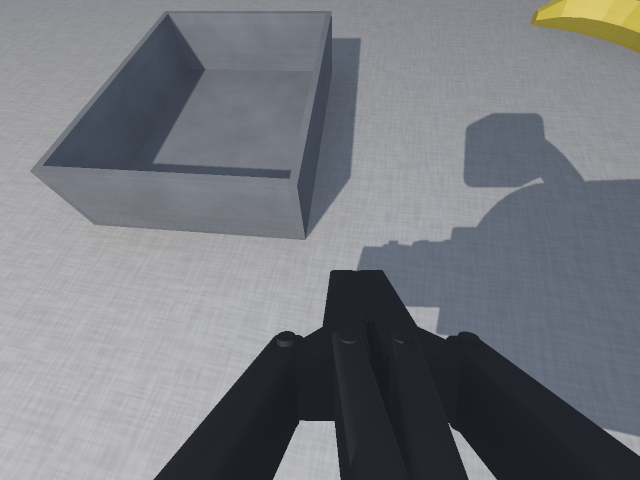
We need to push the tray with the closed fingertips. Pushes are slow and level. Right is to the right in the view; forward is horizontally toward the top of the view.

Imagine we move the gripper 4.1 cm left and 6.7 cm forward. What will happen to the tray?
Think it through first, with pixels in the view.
The push goes from (356, 289) to (273, 177).
In the view, it goes mostly up.
The center of mass is at (227, 117). Projected to the push's height, it's at (224, 106).
The push's line passes through the center of mass.
Pushing up, through the center of mass, slides it with almost no turn.
Answer: It slides along with almost no turn.
